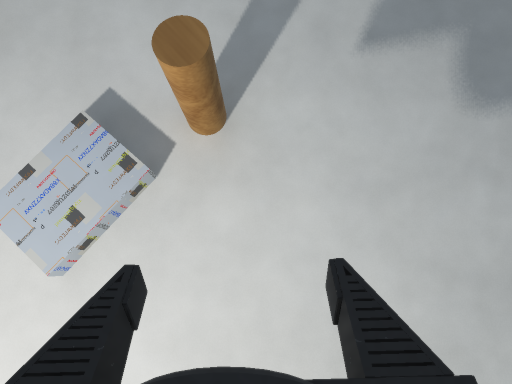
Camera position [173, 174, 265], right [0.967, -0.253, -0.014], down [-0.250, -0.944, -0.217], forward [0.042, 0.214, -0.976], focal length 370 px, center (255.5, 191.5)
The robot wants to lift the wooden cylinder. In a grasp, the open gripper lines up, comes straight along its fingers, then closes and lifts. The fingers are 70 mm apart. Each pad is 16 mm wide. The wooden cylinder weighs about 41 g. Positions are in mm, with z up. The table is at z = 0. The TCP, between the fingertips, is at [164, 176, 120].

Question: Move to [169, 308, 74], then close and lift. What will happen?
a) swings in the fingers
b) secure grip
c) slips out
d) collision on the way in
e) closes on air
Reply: b
